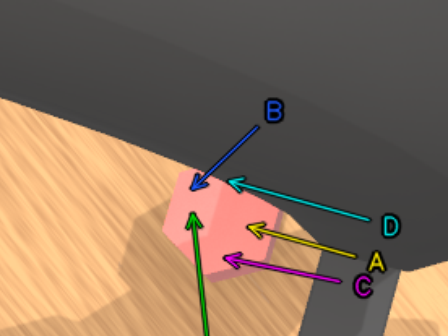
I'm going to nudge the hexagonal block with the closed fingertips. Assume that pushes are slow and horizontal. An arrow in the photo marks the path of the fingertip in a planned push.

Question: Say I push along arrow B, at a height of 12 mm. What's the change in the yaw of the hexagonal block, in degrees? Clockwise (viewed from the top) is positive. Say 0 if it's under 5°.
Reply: -37
